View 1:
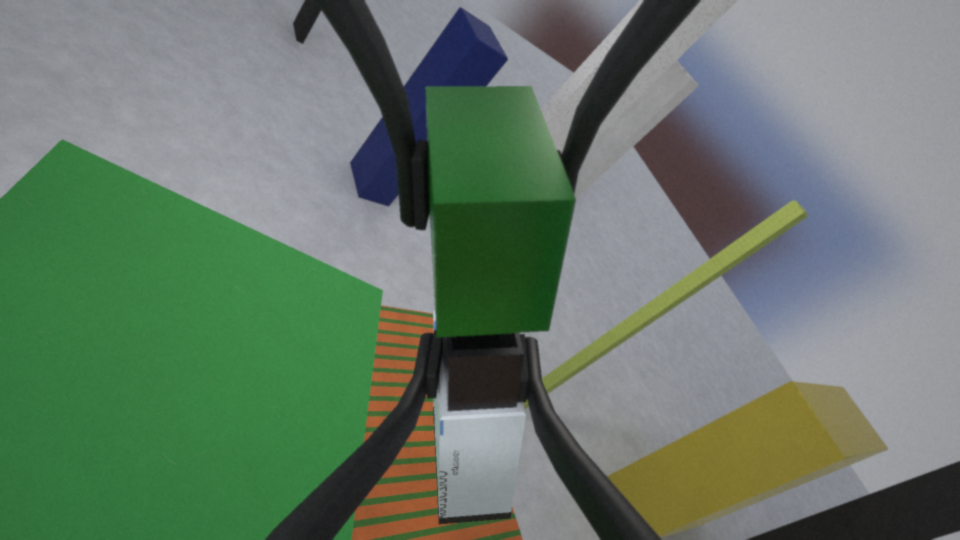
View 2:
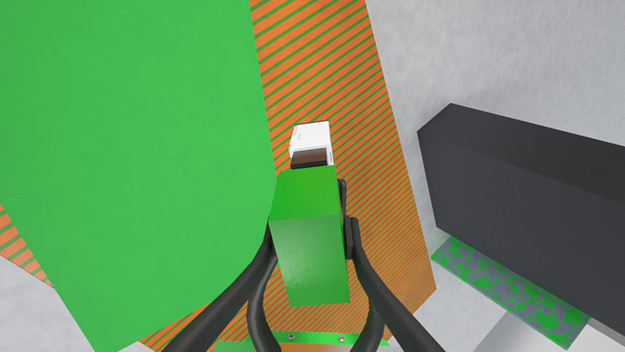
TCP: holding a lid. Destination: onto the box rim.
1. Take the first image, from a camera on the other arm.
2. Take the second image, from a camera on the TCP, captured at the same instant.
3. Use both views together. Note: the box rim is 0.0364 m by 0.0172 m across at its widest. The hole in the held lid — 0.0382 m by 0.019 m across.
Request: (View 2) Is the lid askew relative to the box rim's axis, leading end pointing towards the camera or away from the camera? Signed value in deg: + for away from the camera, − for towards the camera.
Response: -7
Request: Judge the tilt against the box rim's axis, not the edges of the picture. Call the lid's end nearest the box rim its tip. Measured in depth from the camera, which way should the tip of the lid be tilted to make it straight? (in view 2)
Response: Away from the camera
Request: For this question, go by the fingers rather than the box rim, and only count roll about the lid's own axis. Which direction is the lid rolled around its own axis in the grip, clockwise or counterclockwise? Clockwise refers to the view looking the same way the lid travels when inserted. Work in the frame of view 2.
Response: Counterclockwise
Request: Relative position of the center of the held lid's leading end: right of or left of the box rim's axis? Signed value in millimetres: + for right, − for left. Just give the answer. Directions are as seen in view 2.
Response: +0.5
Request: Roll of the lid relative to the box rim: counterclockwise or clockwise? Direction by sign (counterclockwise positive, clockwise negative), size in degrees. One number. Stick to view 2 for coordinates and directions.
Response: 0
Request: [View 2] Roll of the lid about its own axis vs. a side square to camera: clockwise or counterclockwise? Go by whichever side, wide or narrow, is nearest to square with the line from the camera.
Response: Counterclockwise
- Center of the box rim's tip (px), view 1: (478, 303)
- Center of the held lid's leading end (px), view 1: (482, 265)
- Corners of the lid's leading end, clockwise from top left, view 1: (429, 211), (517, 208), (548, 332), (436, 338)
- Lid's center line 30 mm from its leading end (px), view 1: (489, 155)
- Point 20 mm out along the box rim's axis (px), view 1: (482, 237)
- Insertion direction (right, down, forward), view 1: [-0.05, 0.80, 0.59]
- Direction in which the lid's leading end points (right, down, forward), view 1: [-0.04, 0.72, 0.69]
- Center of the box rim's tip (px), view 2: (313, 197)
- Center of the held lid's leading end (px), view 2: (314, 209)
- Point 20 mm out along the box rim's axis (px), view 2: (312, 218)
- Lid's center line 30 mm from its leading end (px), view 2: (312, 256)
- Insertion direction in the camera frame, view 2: [0.02, -0.39, 0.92]
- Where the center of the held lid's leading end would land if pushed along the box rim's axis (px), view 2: (314, 197)
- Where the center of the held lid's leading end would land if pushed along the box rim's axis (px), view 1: (480, 303)
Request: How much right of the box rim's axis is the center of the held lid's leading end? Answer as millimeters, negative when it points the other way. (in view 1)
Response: +0.5
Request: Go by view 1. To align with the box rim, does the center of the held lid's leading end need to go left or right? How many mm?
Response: Left, 0.5 mm
